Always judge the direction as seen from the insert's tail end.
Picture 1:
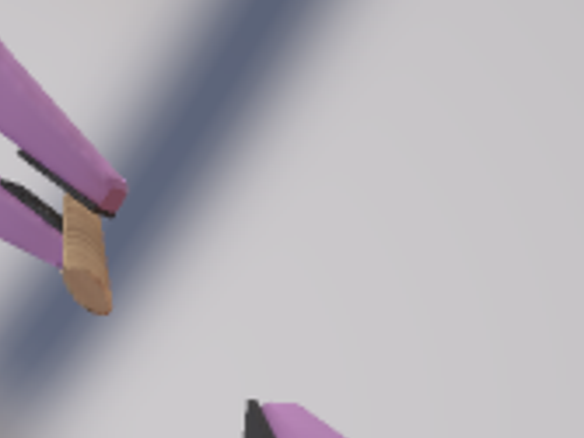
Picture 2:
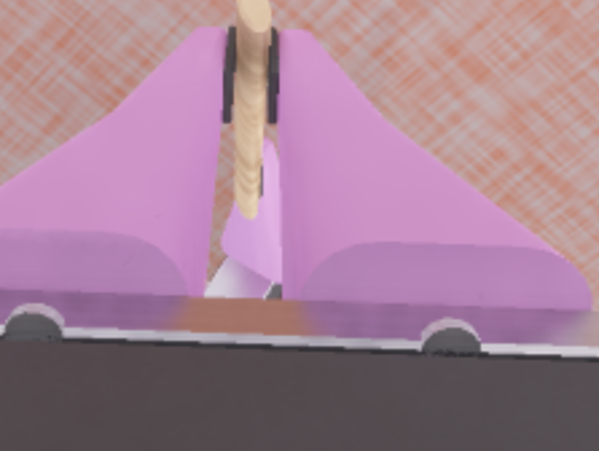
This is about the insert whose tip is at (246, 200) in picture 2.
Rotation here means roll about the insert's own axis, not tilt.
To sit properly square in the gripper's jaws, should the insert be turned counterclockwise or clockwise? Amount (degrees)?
clockwise, 16 degrees
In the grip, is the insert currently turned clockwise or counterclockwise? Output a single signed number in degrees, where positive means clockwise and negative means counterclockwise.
-16
